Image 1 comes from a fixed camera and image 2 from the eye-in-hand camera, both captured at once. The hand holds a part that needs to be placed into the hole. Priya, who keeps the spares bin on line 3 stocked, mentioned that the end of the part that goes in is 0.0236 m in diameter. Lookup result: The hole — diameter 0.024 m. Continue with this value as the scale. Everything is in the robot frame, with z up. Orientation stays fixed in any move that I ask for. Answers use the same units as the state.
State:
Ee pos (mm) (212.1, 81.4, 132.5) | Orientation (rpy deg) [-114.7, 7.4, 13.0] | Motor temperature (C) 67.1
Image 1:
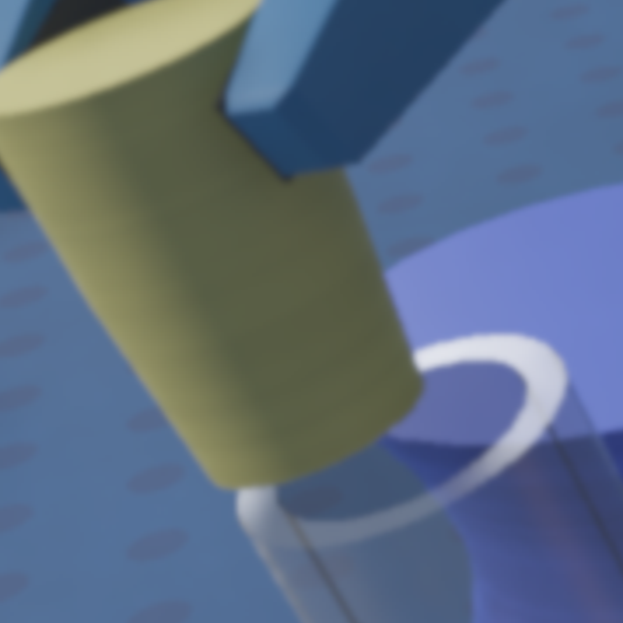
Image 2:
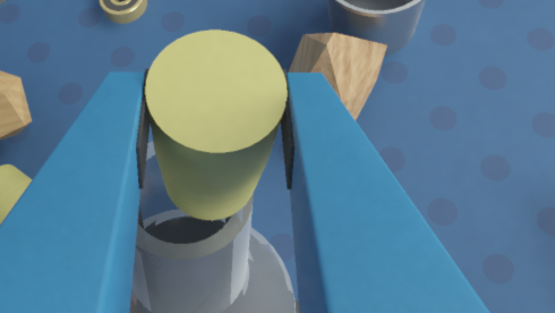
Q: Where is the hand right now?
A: (212.1, 81.4, 132.5)
